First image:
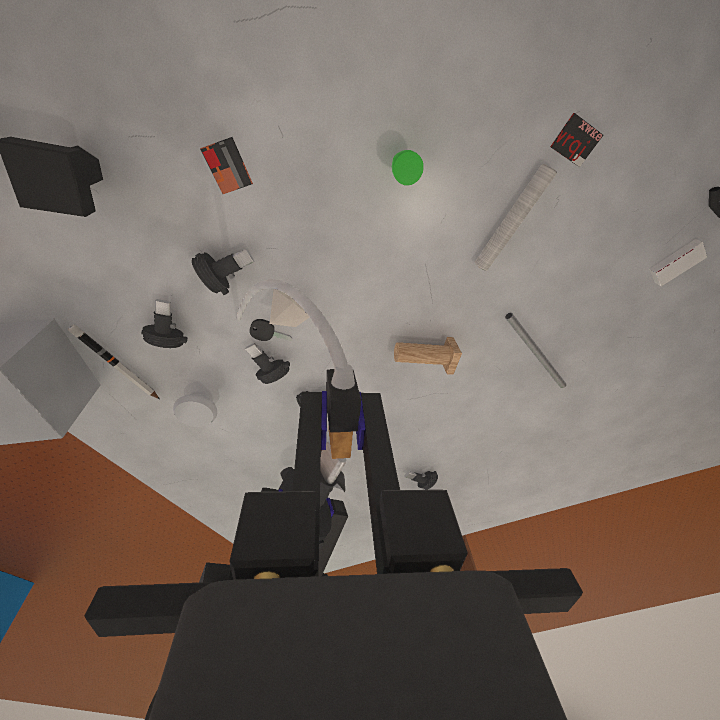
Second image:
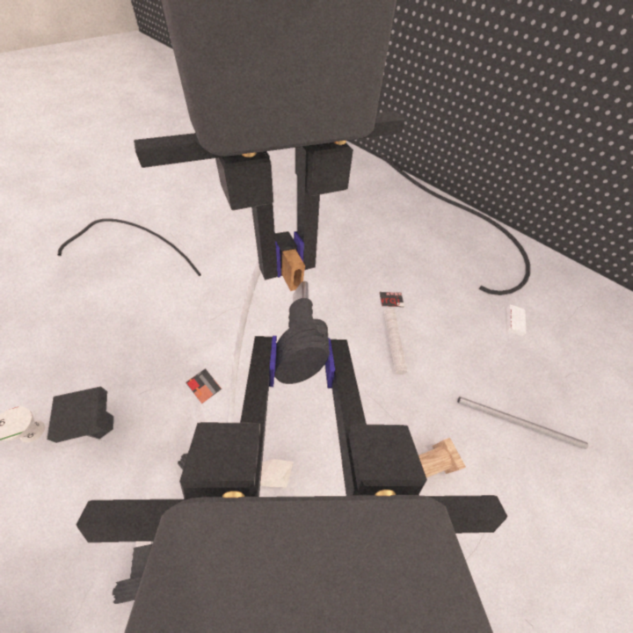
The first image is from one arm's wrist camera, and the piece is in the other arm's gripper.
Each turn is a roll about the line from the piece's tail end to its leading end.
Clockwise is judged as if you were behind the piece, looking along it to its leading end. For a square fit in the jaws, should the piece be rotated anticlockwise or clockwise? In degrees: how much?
anticlockwise, 23.2°
